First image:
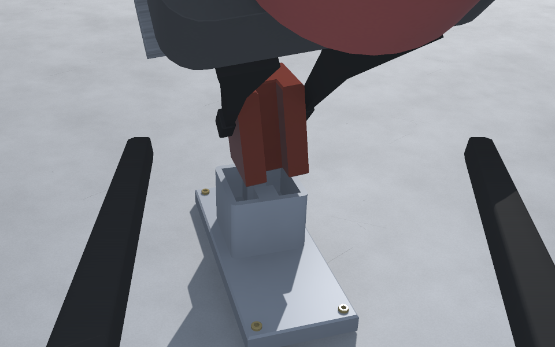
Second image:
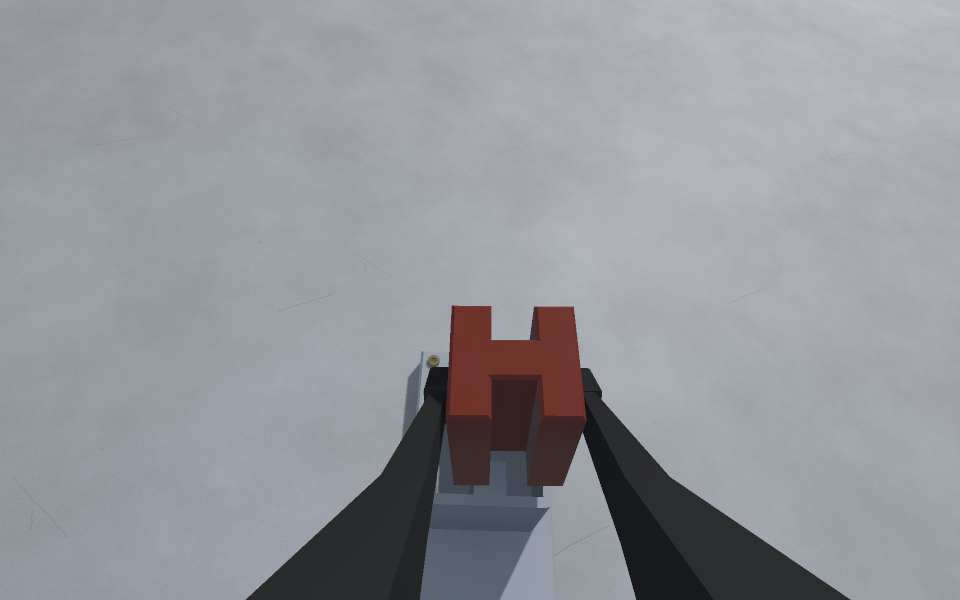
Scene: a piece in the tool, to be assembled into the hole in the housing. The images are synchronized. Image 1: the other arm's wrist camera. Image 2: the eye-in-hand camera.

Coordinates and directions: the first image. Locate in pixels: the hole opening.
(260, 180)
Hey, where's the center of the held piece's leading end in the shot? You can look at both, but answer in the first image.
(268, 165)
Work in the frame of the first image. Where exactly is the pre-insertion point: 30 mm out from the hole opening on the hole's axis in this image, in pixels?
(260, 127)
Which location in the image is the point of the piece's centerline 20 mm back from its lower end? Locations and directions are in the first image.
(265, 131)
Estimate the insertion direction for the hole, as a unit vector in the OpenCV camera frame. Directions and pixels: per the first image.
[-0.03, 0.86, 0.50]
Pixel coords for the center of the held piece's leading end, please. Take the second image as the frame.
(507, 434)
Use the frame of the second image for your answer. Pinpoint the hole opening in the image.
(490, 442)
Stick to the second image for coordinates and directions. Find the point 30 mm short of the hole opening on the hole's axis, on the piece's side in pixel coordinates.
(501, 404)
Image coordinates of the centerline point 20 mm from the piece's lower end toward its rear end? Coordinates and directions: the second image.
(509, 407)
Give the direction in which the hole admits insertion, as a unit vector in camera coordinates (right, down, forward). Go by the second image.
[-0.10, 0.58, 0.81]
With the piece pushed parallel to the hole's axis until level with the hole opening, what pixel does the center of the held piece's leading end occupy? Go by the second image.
(503, 443)
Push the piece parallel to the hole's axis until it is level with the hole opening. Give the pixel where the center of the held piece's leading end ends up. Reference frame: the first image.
(268, 179)
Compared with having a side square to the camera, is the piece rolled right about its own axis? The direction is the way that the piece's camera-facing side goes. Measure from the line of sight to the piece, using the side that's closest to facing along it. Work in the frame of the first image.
yes
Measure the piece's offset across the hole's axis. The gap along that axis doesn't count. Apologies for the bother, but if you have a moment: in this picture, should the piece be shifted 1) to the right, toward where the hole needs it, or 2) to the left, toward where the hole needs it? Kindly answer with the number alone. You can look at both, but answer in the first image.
2
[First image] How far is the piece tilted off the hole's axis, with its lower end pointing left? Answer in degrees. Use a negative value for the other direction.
-5.7
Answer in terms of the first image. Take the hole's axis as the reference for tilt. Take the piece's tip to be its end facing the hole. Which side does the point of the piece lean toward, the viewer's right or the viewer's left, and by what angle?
The viewer's right, 5.7°
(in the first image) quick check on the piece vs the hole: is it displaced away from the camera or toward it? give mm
away from the camera, 1 mm
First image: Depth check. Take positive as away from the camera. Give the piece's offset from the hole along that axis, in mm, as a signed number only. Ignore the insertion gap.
+1
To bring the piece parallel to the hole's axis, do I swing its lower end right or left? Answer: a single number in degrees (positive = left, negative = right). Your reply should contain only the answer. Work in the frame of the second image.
+5.7
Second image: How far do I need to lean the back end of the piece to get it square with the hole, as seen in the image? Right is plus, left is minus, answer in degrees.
5.7°
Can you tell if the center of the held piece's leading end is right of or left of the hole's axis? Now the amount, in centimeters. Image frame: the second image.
0.4 cm right
